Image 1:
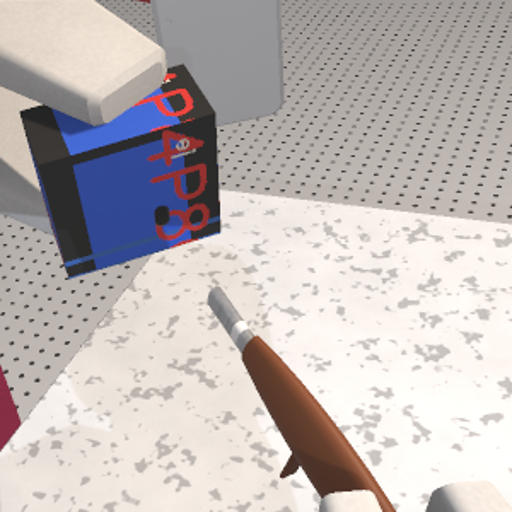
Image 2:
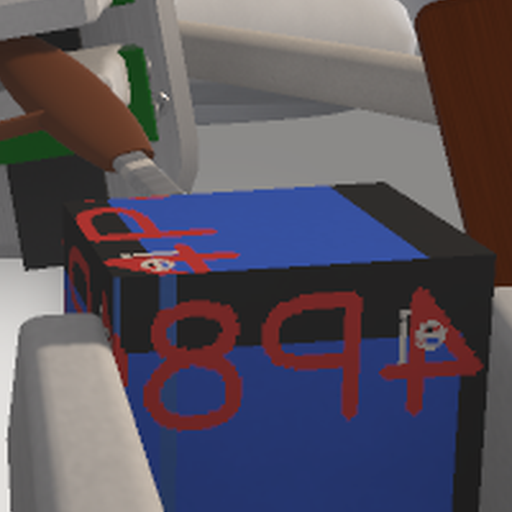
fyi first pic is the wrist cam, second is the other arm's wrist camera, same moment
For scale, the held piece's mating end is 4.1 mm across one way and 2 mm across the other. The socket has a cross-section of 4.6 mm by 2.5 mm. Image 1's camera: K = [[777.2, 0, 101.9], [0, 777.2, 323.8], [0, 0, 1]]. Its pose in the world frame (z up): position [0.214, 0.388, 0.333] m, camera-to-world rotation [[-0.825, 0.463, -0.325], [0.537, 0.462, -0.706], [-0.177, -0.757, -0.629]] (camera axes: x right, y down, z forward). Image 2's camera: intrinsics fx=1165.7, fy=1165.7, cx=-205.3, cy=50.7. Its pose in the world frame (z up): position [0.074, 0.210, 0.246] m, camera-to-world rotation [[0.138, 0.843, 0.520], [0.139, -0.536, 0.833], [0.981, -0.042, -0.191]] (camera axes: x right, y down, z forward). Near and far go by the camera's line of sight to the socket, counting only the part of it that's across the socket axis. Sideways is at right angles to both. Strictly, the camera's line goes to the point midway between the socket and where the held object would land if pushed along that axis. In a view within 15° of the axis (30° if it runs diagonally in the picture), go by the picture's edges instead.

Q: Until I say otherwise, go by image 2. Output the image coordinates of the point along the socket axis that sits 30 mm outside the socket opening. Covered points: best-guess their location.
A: (80, 199)
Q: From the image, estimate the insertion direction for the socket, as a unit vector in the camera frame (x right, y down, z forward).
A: [0.01, 0.21, -0.98]
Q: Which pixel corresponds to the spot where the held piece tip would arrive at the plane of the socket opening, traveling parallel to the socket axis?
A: (279, 316)
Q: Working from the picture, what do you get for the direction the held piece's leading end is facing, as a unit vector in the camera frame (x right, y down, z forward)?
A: [0.19, 0.36, -0.91]
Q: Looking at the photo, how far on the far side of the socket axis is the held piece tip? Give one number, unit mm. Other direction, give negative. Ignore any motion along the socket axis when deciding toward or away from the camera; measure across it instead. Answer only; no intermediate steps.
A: 6.6
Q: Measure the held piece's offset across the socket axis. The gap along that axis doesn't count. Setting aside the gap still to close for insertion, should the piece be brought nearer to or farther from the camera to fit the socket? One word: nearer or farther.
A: nearer
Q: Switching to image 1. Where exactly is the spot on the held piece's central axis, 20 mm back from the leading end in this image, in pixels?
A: (289, 405)
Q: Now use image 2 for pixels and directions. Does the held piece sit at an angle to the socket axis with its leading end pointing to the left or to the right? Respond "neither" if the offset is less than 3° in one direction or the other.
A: neither
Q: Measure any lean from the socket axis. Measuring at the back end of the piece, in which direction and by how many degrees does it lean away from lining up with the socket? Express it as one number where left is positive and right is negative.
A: +2°
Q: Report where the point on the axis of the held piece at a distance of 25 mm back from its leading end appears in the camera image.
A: (77, 110)
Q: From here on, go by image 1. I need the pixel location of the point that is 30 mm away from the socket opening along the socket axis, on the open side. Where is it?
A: (221, 336)
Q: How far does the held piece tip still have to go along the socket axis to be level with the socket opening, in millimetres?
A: 29.7 mm
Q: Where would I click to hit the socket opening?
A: (162, 215)
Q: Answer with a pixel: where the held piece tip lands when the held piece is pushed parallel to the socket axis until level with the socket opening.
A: (152, 174)
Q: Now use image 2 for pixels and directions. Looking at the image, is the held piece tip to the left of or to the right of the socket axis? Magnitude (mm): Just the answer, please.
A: 7.5 mm right
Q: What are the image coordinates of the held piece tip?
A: (169, 201)
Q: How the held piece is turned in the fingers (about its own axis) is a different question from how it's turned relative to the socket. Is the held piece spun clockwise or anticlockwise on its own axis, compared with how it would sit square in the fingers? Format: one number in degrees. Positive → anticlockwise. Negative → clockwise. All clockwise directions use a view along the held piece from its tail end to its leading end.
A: -4
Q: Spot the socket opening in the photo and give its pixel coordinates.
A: (164, 315)
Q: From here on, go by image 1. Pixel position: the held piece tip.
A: (213, 294)
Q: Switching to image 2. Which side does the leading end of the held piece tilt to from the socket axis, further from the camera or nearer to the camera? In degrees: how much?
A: 14° further
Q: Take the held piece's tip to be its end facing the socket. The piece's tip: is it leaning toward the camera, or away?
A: away
